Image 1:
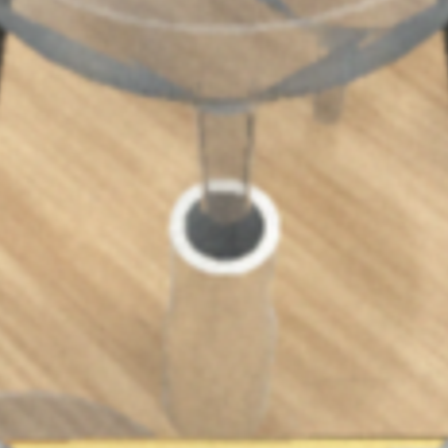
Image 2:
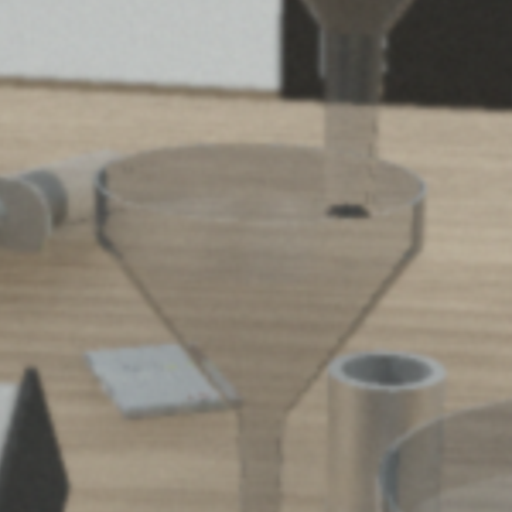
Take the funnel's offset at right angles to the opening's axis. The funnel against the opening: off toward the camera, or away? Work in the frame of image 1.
toward the camera

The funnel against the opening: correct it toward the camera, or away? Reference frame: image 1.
away

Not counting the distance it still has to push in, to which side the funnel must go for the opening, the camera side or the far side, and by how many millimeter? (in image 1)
To the far side, 10 mm.

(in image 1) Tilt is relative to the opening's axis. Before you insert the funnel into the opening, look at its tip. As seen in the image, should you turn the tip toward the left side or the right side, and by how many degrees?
The left side, 2 degrees

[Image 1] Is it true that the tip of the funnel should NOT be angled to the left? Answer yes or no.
no

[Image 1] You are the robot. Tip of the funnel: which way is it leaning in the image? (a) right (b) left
a
